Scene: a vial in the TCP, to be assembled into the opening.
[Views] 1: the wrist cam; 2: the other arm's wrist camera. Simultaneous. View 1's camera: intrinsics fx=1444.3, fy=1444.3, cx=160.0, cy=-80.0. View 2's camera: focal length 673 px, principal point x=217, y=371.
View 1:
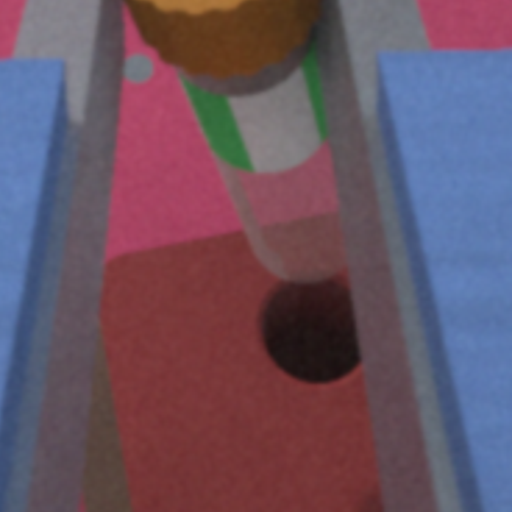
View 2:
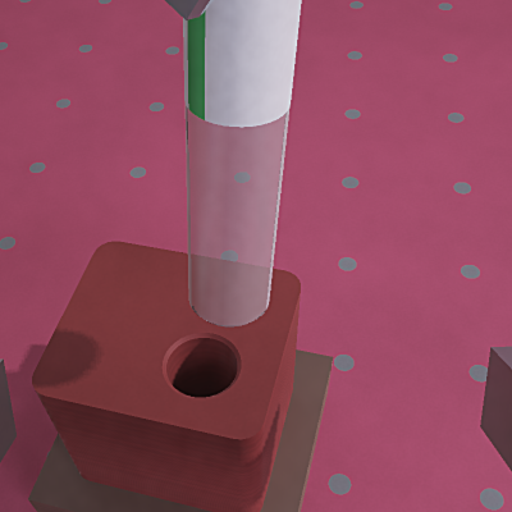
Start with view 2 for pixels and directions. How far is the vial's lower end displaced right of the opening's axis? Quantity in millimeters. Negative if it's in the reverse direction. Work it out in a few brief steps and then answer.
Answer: Bottom at x=228, y=301, opening at x=201, y=364
Gap along the axis ≈ 22.6 mm
Pushed straight in, it lands at x=232, y=368
Its miss has a component of 30.8 px right
Scale that way ≈ 4.68 px/mm
Offset = 30.8 / 4.68 = 6.6 mm
Final answer: 6.6
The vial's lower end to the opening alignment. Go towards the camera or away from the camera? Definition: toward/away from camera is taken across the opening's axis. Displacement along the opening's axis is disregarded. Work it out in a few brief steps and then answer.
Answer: View 2: bottom at x=228, y=301, opening at x=201, y=364
View 1: bottom at x=305, y=229, opening at x=316, y=327
Let g be the gap along the axis, d the offset away from view 2's camera, and s the offset to the right in view 2
s ≈ 6.6 mm
In view 2 it looks 11.0 mm out along the axis: 0.56 g + 0.83 d - 0.03 s = 11.0
In view 1 it looks 11.9 mm out along the axis: 0.28 g - 0.66 d + 0.7 s = 11.9
Solving: g = 22.3 mm, d = -1.6 mm
Final answer: away
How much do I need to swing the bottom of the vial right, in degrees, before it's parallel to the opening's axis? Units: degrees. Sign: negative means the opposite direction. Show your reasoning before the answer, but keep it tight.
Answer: Bottom at x=228, y=301
30 mm back along its center line: x=235, y=155
If it were straight, that would be at x=221, y=172
The difference has a component of 16.3 px right
At about 6.71 px/mm, that's 16.3 / 6.71 = 2.4 mm
Its upper end leans asin(2.4 / 30) = 5° that way, so its bottom points left
Final answer: 5
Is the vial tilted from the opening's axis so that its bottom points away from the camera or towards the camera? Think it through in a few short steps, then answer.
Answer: If it were straight, the vial would be seen about 39° from end-on
It's seen about 47° from end-on
Its upper end leans 47 - 39 = 8° away from the camera, so its bottom points towards the camera
Final answer: towards
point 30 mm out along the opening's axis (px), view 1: x=327, y=259
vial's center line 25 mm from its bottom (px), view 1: x=282, y=157
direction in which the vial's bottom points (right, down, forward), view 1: [0.19, 0.52, 0.83]
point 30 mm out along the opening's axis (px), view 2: x=189, y=271
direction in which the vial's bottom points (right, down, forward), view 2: [-0.02, 0.65, 0.76]
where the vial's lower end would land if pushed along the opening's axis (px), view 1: x=299, y=283
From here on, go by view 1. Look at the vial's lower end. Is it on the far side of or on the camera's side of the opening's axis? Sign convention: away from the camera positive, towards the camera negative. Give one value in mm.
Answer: 6.0
